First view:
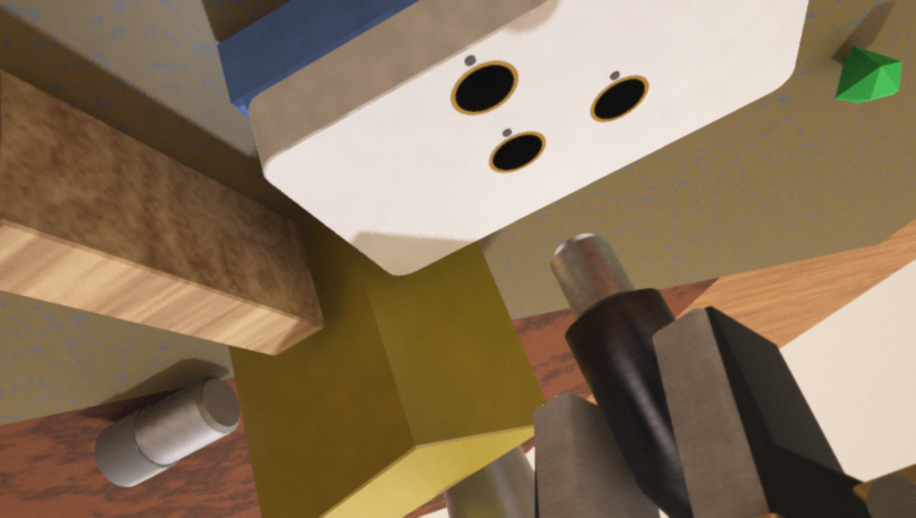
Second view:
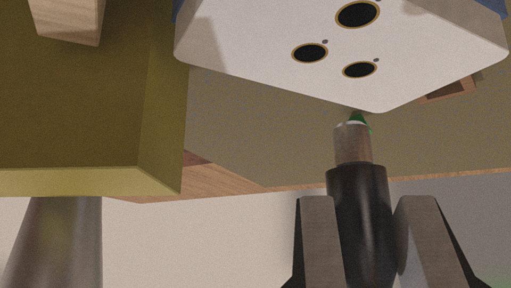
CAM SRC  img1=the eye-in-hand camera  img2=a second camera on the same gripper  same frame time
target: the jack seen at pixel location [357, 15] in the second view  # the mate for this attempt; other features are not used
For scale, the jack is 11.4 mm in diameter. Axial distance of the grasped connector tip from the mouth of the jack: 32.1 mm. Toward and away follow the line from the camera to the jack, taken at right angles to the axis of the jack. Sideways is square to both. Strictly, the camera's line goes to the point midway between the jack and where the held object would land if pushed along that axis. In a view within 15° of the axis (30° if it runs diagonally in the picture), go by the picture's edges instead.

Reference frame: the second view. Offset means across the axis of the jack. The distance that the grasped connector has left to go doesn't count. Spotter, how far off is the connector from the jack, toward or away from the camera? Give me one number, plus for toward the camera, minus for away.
-7.2 mm
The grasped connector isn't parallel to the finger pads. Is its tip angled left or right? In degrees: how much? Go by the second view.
left, 1°
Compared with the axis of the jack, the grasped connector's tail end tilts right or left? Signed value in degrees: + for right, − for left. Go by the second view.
1
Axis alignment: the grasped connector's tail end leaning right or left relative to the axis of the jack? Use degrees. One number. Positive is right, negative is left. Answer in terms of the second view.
1
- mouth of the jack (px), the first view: [484, 89]
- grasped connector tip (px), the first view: [574, 246]
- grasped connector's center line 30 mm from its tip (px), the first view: [662, 409]
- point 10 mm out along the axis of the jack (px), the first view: [504, 129]
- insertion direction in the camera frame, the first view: [-0.33, -0.83, 0.45]
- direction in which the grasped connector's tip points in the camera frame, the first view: [-0.35, -0.81, 0.47]
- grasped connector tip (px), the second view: [349, 125]
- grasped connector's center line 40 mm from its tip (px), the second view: [365, 269]
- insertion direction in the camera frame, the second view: [0.00, -0.95, 0.31]
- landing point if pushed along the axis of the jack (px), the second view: [342, 32]
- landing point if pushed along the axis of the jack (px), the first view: [505, 110]
